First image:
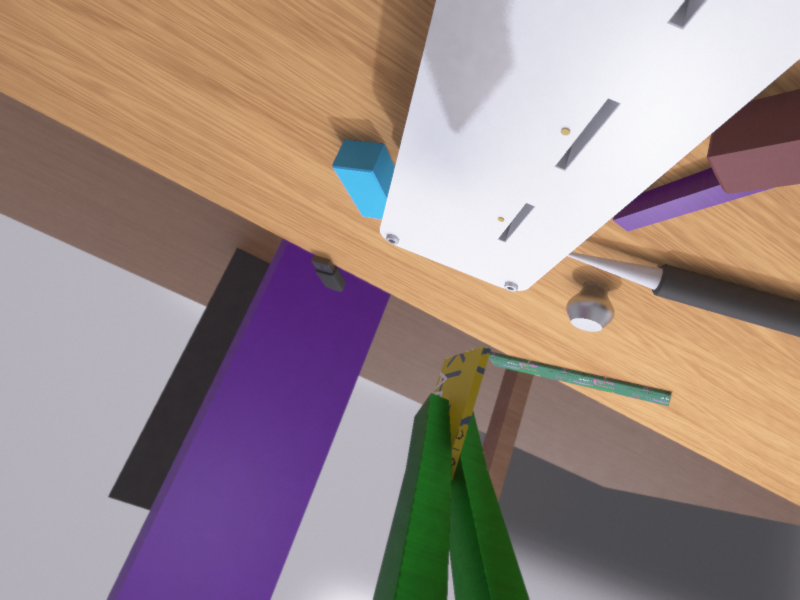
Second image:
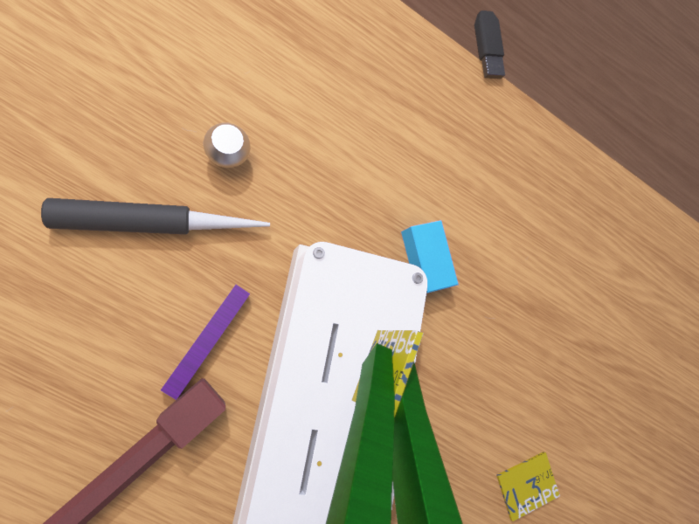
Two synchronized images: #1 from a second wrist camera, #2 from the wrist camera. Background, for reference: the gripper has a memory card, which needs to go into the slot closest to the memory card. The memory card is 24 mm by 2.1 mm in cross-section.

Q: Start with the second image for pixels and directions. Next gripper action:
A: Roll the memory card 11 degrees anticlockwise, as seen from its back end. Shift the memory card 0.16 cm to the left and 0.23 cm toward the top of the picture. Then slide it straight in.
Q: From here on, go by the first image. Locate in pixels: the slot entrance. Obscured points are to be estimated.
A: (514, 224)
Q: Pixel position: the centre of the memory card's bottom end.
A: (466, 353)
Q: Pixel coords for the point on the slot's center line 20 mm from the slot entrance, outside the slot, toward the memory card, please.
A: (495, 284)
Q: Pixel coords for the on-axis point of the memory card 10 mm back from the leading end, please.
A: (455, 389)
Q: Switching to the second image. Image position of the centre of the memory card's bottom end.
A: (367, 365)
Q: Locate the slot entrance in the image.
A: (330, 352)
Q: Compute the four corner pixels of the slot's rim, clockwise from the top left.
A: (333, 323), (339, 324), (327, 383), (321, 382)
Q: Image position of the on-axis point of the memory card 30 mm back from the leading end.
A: (402, 374)
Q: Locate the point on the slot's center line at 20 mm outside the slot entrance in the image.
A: (343, 355)
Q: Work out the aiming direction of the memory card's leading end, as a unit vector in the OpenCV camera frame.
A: [-0.27, 0.14, 0.95]
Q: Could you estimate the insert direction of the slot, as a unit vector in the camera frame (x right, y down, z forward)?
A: [-0.29, 0.14, 0.95]
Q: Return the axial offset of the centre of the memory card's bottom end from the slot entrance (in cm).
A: 4.25 cm
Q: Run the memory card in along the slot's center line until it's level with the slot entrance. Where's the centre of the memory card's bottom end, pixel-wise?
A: (334, 358)
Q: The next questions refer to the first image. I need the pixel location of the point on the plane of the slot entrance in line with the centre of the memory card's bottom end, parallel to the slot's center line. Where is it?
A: (510, 218)
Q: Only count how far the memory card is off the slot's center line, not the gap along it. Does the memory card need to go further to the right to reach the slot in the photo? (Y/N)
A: Y
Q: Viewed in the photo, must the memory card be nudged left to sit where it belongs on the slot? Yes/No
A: No
